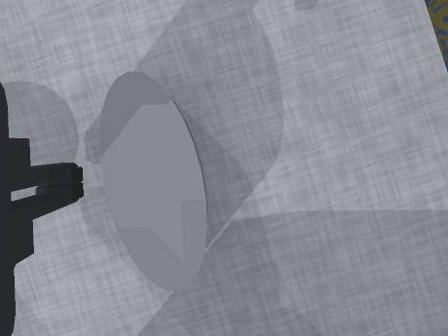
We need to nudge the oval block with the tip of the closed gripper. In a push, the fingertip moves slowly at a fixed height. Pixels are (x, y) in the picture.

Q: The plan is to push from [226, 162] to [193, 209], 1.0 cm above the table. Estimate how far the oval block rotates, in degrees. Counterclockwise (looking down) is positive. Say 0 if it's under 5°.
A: -22
